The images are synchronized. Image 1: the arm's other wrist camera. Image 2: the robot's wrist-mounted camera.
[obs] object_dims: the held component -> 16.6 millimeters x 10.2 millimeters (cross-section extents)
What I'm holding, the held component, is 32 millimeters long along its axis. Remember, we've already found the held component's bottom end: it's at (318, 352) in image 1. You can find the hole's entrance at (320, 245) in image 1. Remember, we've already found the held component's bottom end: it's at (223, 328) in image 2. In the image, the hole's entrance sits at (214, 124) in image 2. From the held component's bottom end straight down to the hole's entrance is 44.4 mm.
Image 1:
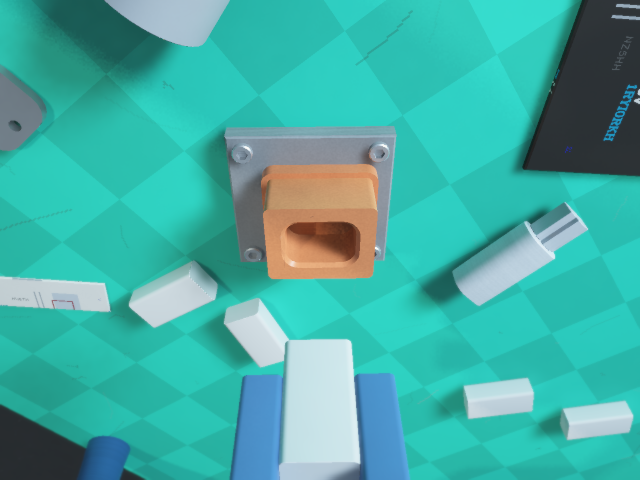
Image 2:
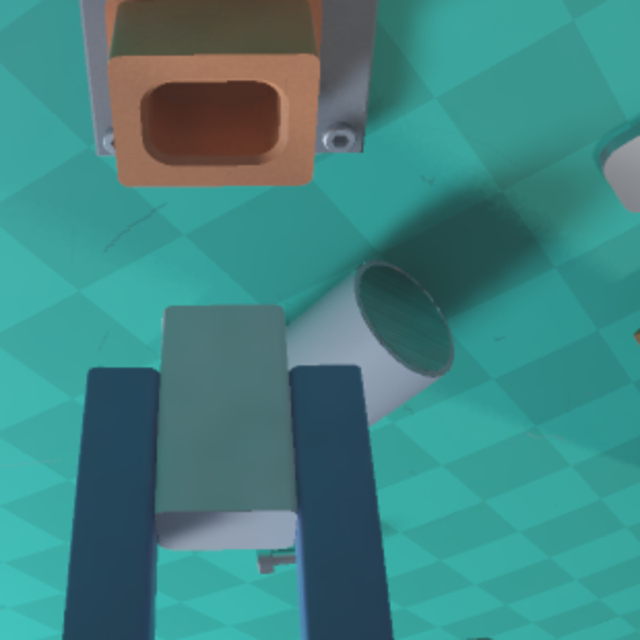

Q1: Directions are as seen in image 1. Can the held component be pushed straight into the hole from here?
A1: Yes. It's lined up and straight, so guide it straight in.
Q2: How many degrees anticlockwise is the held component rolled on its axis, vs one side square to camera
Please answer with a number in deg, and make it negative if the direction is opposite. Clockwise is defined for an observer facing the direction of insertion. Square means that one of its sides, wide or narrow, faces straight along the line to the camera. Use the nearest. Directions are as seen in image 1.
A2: 0
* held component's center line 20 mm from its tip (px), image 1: (318, 423)
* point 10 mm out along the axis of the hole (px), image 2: (214, 162)
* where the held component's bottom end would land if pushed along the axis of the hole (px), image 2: (221, 128)
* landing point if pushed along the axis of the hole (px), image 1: (316, 243)
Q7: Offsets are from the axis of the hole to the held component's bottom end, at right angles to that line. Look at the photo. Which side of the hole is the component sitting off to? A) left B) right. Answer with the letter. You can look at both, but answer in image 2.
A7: B
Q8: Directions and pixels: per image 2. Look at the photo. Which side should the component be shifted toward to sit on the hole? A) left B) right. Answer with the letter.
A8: A
